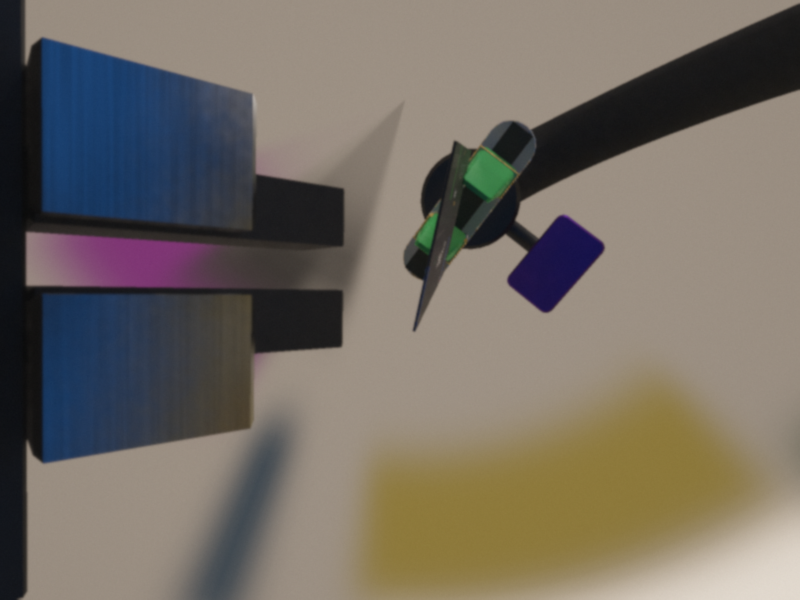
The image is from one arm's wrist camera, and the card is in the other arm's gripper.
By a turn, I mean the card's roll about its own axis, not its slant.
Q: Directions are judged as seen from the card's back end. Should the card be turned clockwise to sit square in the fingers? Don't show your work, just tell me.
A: No
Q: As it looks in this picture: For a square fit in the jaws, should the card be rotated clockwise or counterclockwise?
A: Clockwise
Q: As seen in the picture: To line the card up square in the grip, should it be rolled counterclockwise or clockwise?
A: Clockwise
